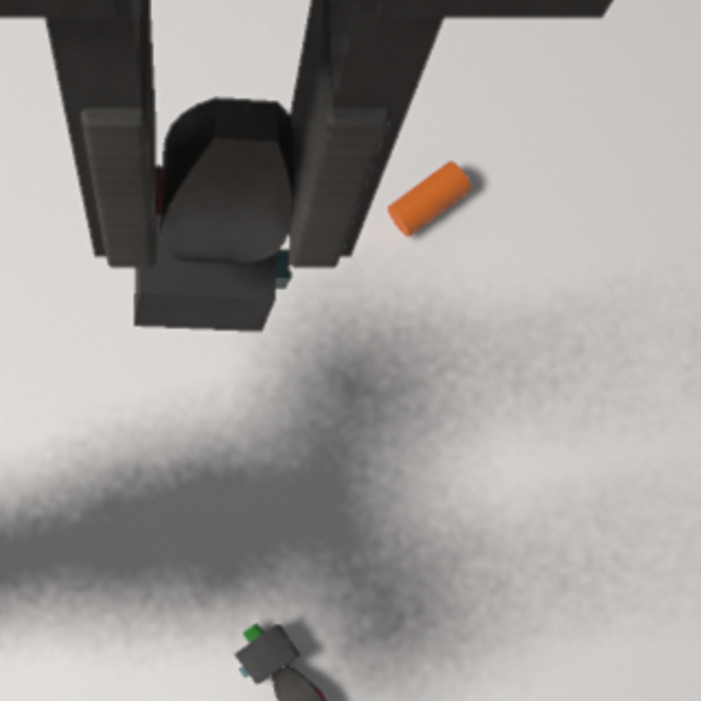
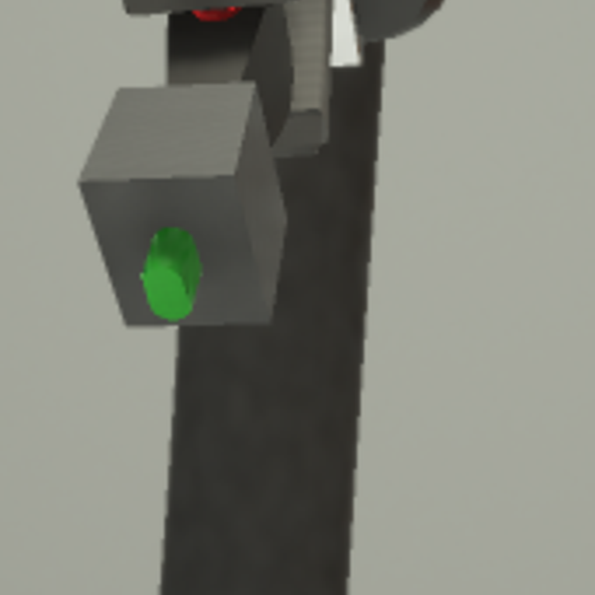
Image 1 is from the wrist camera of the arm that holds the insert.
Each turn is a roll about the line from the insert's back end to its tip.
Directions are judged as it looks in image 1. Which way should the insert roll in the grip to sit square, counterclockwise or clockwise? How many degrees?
counterclockwise, 1.2°

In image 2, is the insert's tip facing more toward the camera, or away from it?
toward
